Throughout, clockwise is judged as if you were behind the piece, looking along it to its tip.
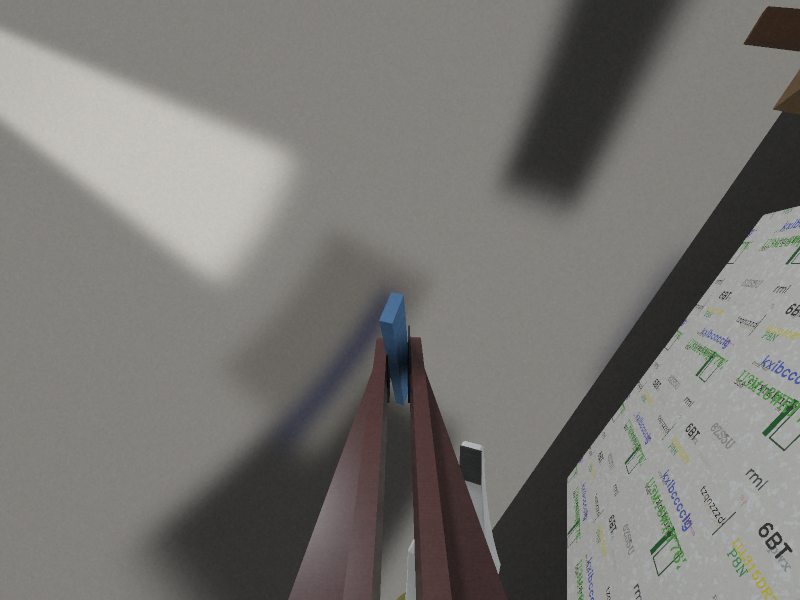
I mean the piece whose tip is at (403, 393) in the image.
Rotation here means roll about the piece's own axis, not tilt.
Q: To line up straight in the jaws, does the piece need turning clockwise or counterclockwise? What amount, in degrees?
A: counterclockwise, 18 degrees

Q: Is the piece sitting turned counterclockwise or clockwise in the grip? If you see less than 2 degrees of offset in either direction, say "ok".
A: clockwise

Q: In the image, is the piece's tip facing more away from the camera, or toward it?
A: away
